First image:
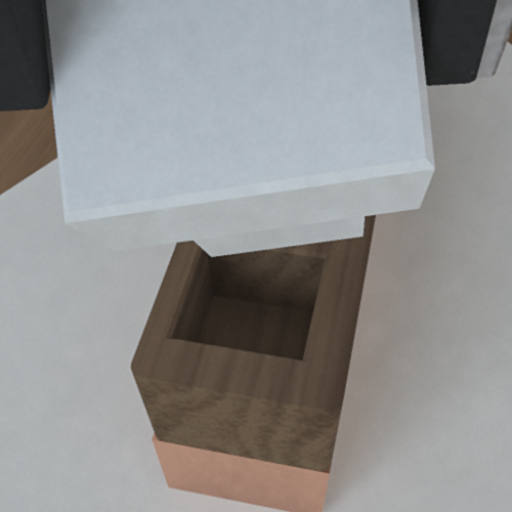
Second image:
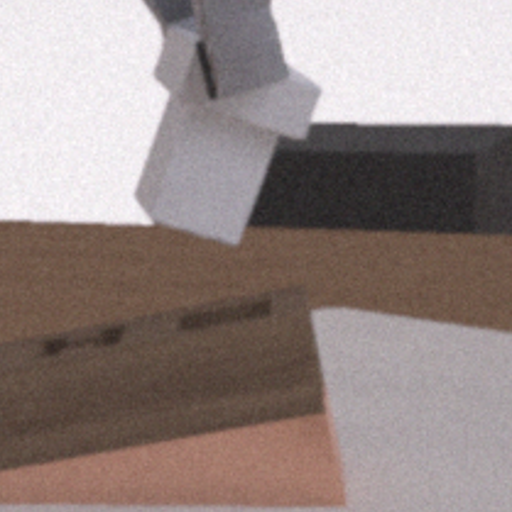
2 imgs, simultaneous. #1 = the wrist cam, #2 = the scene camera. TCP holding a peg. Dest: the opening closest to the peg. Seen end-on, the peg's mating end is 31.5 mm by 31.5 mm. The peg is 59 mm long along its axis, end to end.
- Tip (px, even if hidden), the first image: x=278, y=172
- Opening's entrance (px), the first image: x=251, y=294
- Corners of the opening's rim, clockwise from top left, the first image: x=205, y=237, x=325, y=256, x=302, y=358, x=170, y=335
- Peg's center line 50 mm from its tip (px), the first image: x=235, y=45
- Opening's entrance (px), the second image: x=222, y=314
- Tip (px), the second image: x=183, y=223
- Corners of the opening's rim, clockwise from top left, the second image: x=178, y=314, x=269, y=296, x=268, y=315, x=172, y=333
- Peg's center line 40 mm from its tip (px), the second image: x=224, y=110
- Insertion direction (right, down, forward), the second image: [0.22, 0.94, 0.25]
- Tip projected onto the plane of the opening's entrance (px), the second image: x=202, y=315
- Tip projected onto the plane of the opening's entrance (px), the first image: x=277, y=276
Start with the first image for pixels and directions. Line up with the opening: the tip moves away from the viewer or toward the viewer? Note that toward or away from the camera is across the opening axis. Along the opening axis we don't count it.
Toward
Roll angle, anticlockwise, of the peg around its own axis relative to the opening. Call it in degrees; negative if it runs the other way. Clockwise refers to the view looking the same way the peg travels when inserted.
+15.9
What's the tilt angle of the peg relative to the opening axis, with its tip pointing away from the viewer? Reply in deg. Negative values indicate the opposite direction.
+30.7
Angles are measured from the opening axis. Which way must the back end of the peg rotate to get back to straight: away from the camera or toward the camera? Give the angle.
Away from the camera, 30.7°
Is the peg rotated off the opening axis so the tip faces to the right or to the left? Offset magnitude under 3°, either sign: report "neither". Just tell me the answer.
Right
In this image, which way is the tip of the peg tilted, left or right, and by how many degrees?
Right, 7.5 degrees
